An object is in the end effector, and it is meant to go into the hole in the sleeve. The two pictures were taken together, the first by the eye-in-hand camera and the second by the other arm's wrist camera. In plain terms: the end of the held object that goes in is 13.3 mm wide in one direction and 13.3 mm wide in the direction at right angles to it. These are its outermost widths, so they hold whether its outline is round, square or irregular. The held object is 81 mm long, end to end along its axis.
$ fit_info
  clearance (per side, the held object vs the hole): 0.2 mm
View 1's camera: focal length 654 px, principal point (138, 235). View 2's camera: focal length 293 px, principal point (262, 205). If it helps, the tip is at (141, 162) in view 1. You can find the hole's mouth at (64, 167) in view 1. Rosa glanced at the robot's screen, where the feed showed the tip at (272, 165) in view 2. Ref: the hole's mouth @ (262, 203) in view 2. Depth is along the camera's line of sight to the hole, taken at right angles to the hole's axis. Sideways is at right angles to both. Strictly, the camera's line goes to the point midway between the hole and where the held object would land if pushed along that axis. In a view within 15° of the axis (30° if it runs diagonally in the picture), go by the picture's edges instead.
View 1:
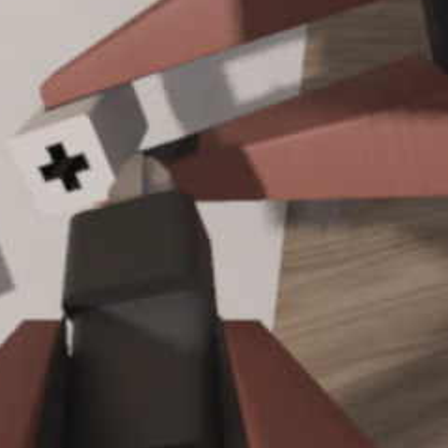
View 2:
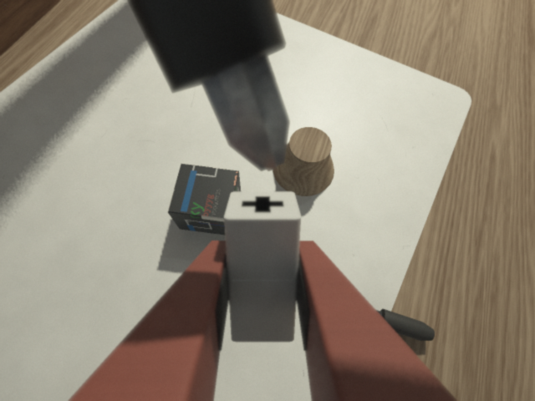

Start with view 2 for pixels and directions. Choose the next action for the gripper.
Tilt the object's rear end 21° to the right, pivoting on its tip. Turn it 4° anticlockwise, as seen from its rear end. Shift the object 2.6 mm to the left and 26.0 mm away from the viewer. Then slide it straight in.

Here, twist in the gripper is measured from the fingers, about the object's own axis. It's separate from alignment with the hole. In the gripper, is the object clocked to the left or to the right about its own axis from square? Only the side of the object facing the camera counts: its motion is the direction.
Right
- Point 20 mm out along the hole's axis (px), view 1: (41, 202)
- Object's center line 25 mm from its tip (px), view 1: (141, 251)
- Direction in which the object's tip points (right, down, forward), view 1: [0.00, -0.75, 0.66]
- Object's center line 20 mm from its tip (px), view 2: (236, 73)
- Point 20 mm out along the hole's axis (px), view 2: (262, 142)
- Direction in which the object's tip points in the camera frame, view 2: [0.36, 0.85, 0.39]
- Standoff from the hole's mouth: 20.1 mm
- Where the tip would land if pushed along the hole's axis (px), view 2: (271, 244)
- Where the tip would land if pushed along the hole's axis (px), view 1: (155, 130)

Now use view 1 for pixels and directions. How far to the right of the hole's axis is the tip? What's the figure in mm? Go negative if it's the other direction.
15.2

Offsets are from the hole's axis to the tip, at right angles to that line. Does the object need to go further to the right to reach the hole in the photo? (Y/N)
N
